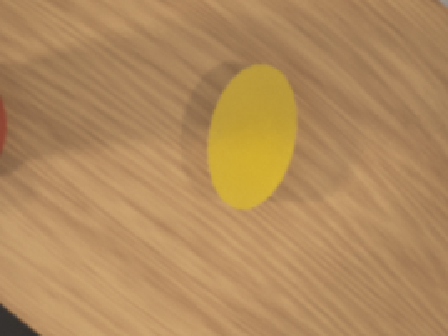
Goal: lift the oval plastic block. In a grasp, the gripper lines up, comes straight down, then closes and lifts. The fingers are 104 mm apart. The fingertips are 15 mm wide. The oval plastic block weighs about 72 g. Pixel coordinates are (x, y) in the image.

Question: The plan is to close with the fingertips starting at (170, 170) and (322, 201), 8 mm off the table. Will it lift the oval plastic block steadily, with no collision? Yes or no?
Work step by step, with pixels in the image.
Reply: Way in: clear.
The fingers overlap it by 13 mm from their tips.
Width at the pads: 43 mm
Once gripped, the pads press on it about 25° from head-on.
Weight: about 72 g
Center of mass: (252, 136), 32 mm horizontally from the middle of where it's gripped
The pads can hold that.
Answer: Yes
